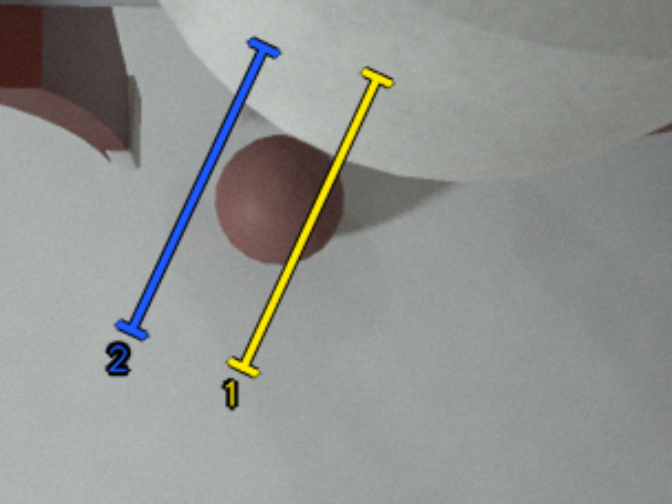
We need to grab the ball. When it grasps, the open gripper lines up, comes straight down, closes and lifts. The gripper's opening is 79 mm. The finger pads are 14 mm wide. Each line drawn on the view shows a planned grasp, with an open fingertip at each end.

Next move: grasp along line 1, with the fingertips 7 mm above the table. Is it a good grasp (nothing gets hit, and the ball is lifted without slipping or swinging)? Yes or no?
Yes
